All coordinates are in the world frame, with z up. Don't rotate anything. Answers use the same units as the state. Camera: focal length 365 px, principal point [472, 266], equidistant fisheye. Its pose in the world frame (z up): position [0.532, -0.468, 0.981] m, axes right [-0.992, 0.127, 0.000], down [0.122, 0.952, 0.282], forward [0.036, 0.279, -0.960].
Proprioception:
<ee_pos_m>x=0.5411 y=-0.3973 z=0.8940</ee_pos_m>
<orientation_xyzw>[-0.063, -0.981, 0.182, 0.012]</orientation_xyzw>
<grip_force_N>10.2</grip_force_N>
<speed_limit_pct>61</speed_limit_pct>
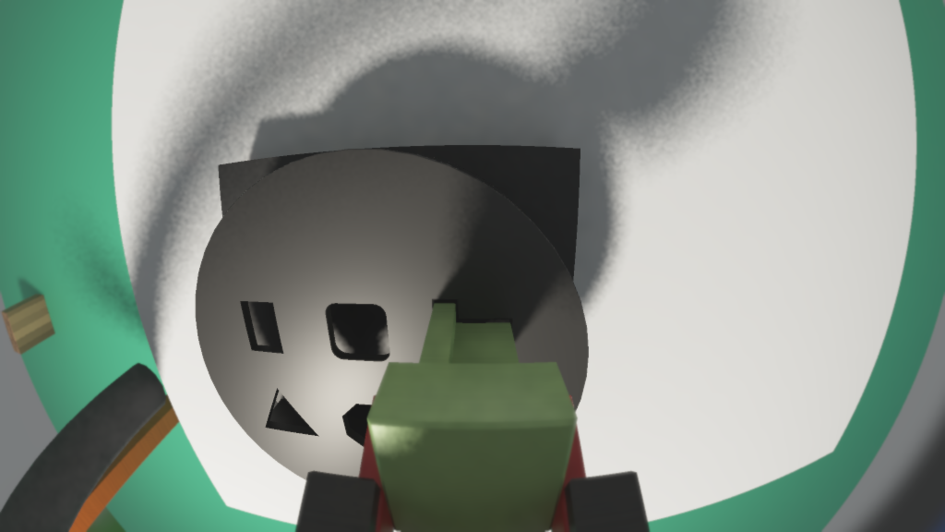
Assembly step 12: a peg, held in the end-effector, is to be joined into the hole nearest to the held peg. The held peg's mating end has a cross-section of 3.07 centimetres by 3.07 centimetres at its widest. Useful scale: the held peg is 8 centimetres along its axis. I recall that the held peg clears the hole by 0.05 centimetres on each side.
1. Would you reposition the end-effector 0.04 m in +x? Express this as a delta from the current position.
x=0.0400 y=0.0000 z=0.0000
